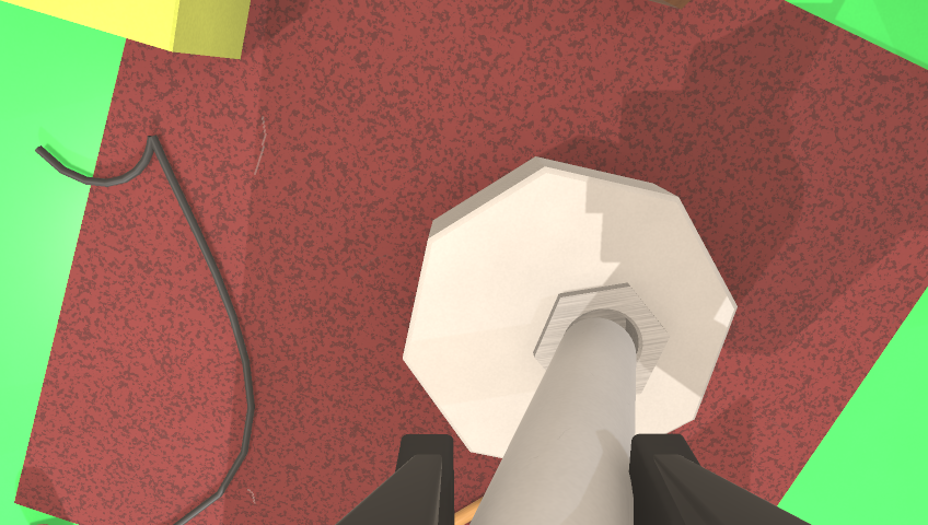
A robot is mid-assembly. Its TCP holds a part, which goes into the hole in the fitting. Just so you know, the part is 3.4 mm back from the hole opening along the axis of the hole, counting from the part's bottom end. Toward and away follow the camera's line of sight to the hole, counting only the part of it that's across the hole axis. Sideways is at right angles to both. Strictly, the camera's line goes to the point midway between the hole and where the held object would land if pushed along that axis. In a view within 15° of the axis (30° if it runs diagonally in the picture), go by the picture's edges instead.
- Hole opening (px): (601, 346)
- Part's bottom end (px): (597, 354)
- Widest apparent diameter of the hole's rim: 76 px
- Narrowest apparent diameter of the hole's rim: 68 px
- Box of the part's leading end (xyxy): [559, 317, 636, 390]
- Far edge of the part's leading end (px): (611, 388)
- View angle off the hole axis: 27 deg
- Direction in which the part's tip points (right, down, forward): [0.28, -0.13, 0.95]
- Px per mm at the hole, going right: 3.6
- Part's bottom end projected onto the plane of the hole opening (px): (594, 349)
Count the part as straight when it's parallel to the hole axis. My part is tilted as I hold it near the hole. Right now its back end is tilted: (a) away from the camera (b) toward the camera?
b
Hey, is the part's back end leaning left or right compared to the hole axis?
Left
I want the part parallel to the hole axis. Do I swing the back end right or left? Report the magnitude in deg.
Right, 10 deg
